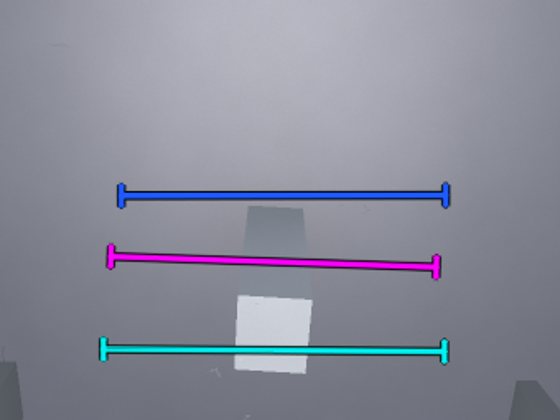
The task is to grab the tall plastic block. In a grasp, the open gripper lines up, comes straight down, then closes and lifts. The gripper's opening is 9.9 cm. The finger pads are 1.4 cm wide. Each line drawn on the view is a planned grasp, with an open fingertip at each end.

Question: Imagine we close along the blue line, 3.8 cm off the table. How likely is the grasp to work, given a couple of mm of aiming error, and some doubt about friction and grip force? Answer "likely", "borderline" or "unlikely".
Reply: unlikely
